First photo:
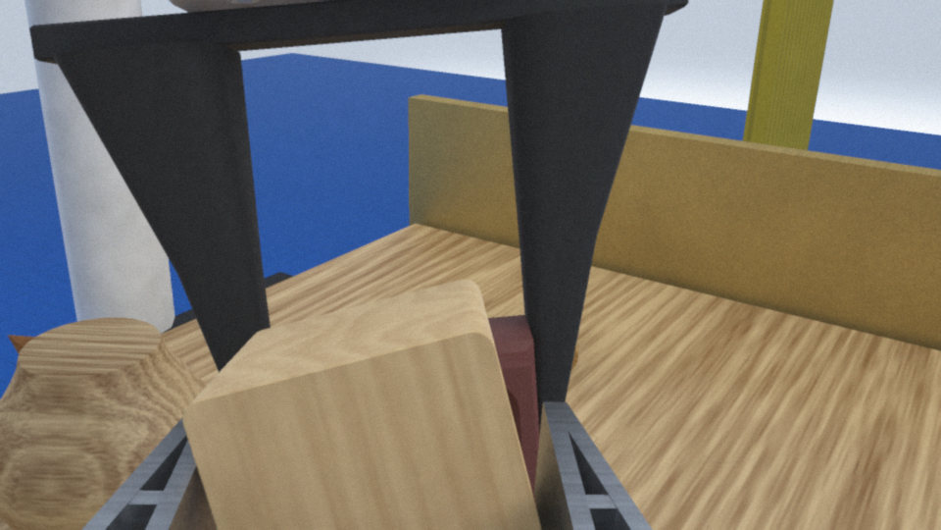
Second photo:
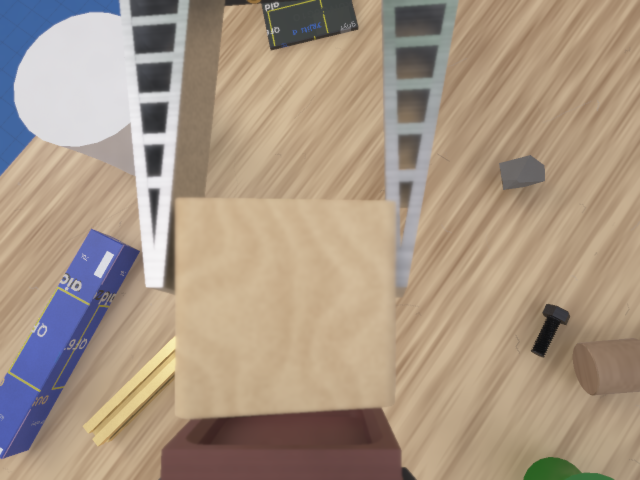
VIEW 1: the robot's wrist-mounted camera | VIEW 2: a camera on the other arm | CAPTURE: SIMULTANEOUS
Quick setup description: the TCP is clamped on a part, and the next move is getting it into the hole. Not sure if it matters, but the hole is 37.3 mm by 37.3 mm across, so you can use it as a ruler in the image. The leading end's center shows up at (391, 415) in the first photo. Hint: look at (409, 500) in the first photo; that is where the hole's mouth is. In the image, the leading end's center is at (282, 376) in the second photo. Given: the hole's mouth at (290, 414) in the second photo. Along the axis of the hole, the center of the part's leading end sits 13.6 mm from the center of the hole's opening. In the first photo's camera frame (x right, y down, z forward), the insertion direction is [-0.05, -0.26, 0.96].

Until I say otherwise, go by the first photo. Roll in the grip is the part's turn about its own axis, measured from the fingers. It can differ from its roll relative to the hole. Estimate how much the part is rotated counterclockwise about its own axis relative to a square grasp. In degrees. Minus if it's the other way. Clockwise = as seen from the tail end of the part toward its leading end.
16

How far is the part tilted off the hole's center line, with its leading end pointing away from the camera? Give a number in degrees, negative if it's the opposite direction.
6

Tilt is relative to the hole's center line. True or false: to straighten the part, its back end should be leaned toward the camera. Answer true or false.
false

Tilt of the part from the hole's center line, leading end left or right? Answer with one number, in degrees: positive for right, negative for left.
1

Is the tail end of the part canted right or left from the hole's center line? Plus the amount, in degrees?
left, 1°

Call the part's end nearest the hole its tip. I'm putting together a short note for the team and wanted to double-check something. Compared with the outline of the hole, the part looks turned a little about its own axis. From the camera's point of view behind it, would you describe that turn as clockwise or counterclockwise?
Counterclockwise

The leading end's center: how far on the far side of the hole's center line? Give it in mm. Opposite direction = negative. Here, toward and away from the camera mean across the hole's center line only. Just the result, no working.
-22.7

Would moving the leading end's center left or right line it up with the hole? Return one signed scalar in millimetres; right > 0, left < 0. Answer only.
3.7

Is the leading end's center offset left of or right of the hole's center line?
left
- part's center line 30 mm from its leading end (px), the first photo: (377, 498)
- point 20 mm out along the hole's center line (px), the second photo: (290, 331)
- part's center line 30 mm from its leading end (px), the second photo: (282, 224)
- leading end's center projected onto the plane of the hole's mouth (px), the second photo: (281, 449)
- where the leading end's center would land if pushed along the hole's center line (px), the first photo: (395, 380)
